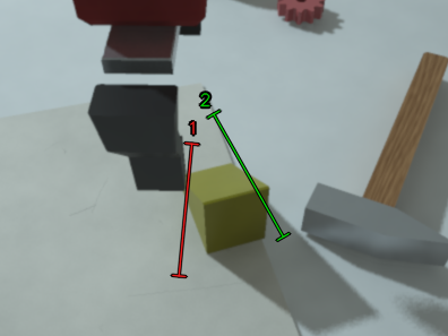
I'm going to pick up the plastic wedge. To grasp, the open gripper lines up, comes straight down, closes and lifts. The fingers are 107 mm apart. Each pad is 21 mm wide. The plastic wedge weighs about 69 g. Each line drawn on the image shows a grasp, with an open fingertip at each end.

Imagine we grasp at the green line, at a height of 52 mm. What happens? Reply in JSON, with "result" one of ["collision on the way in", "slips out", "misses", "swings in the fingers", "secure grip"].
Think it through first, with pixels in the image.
Open fingertips: [213, 114] and [283, 236]
Way in: clear.
Between the pads: nothing. They close 3 mm short of it.
Answer: {"result": "misses"}
